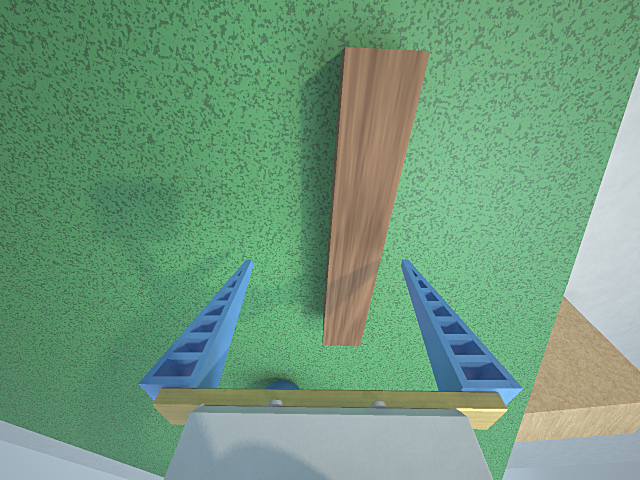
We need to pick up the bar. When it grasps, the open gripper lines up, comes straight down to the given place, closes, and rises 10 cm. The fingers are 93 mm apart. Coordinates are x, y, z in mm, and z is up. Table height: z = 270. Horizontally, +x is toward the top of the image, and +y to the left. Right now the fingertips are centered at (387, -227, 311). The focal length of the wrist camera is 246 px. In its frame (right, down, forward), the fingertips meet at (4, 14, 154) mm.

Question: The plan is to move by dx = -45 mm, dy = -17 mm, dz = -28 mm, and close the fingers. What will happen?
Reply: It's held firmly, and lifts cleanly.

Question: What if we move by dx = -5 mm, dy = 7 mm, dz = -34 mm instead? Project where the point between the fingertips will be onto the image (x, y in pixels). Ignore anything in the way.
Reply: (316, 237)

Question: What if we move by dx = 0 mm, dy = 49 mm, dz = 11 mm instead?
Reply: (243, 273)

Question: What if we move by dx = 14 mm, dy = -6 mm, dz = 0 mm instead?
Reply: (337, 245)

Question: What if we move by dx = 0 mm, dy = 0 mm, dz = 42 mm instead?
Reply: (326, 319)

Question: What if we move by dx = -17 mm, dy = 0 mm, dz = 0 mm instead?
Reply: (326, 282)

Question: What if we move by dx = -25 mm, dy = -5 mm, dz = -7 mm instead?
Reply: (333, 283)

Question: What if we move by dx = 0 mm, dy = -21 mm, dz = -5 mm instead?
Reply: (360, 258)
